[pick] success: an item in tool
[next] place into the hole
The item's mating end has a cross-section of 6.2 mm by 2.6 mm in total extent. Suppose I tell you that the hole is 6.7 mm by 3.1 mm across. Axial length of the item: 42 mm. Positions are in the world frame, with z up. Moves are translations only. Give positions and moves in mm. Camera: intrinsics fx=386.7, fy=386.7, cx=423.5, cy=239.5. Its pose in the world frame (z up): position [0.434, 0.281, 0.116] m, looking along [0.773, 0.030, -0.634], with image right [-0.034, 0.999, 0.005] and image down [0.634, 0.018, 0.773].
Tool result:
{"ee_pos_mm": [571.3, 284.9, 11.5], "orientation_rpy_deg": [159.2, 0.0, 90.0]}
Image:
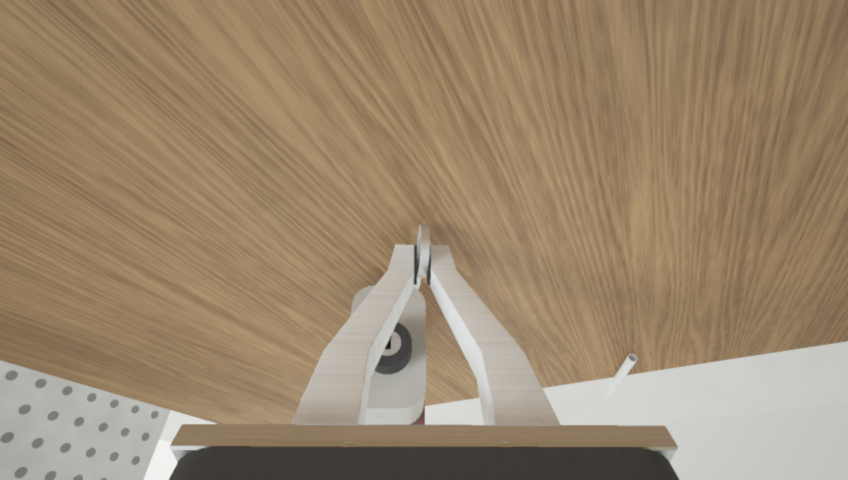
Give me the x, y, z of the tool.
[571.3, 284.9, 11.5]
